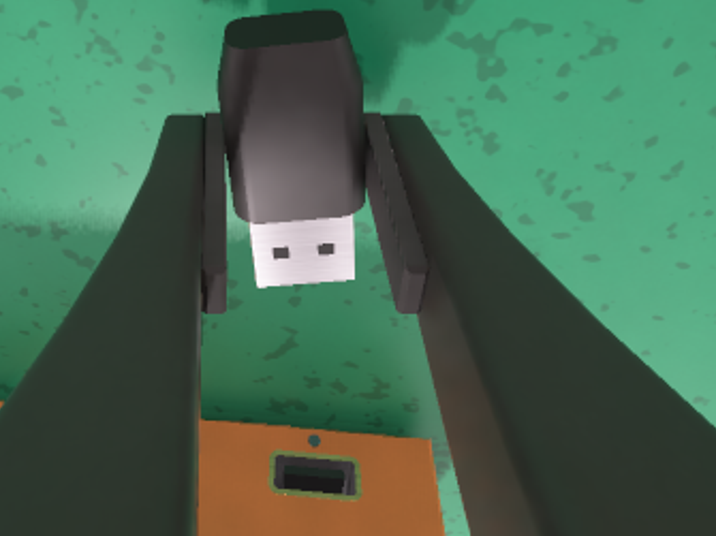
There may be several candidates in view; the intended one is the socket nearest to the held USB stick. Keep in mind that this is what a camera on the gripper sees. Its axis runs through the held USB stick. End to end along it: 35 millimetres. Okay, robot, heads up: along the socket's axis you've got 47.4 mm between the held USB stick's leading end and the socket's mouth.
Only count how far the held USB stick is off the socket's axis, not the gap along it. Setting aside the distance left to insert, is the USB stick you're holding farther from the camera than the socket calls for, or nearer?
Nearer

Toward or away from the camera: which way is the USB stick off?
Toward the camera

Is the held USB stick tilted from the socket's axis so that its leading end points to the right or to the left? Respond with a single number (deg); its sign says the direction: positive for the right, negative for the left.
7

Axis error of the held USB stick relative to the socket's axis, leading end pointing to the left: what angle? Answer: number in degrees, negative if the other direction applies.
-7

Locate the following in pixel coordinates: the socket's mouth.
[314, 474]

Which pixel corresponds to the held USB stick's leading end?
[304, 270]

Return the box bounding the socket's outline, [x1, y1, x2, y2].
[273, 454, 356, 496]

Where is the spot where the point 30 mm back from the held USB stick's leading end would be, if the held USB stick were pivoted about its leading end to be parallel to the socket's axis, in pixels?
[322, 67]

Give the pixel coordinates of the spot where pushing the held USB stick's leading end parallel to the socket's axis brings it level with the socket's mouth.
[285, 480]

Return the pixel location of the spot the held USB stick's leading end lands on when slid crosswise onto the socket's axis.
[340, 265]

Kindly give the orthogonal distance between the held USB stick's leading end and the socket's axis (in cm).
0.5 cm
